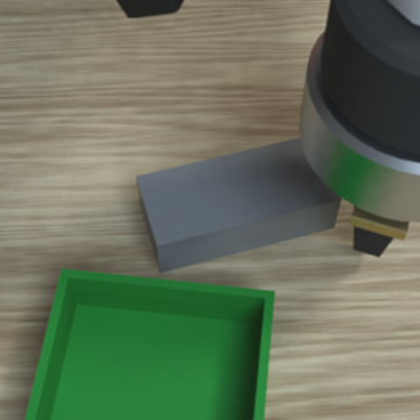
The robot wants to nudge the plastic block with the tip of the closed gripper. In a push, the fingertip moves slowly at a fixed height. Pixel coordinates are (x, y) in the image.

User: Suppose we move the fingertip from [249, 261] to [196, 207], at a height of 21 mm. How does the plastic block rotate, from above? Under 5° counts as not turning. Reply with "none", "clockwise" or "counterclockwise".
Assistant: clockwise
